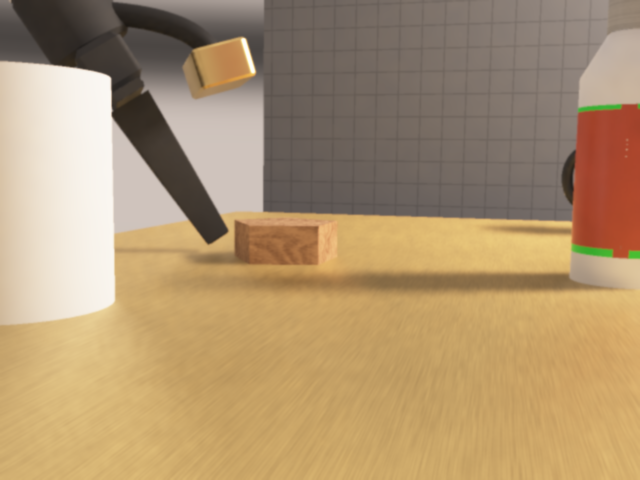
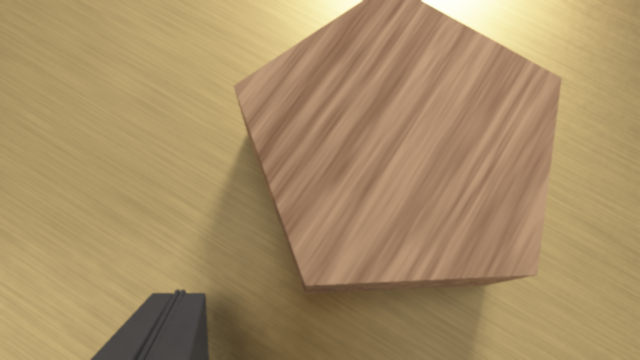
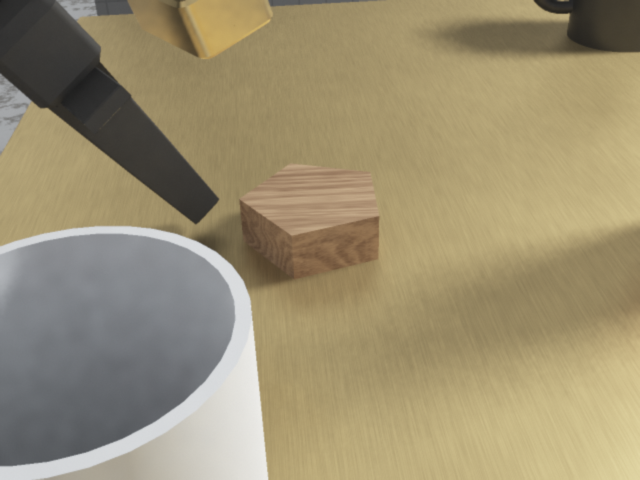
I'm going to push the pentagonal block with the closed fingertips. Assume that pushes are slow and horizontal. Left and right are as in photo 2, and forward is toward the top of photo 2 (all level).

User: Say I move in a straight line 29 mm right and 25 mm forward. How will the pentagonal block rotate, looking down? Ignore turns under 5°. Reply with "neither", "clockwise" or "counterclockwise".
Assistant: neither

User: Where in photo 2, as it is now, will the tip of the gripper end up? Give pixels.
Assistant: (329, 205)

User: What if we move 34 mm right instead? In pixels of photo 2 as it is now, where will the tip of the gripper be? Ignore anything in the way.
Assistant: (357, 327)
